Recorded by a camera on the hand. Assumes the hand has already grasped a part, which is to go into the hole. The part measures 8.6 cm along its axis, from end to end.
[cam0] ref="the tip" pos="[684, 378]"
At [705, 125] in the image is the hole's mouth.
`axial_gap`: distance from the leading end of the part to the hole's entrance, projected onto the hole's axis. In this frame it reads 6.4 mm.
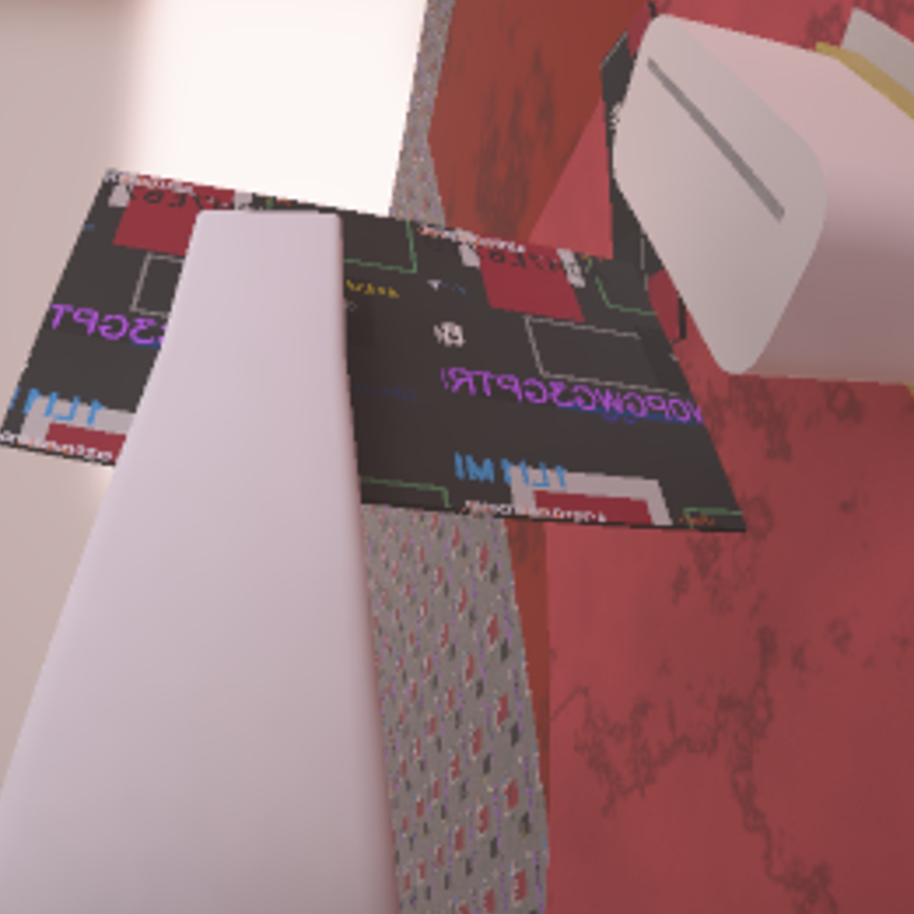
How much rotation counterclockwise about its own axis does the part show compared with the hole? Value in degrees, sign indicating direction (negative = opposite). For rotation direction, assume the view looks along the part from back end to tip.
-1.1
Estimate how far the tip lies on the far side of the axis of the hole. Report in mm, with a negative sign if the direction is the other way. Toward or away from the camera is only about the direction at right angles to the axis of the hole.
-13.7
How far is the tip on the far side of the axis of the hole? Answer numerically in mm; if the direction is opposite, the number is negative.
-13.7
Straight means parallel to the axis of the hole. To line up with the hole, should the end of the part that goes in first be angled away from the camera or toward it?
toward
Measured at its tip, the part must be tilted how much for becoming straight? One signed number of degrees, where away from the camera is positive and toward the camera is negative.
-2.8°
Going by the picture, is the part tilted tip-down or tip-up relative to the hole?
tip-down
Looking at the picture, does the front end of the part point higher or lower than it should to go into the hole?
lower
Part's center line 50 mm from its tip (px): [344, 326]
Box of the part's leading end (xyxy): [633, 268, 745, 524]
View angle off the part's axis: 56.7°
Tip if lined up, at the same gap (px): [671, 118]
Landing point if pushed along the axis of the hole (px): [720, 380]
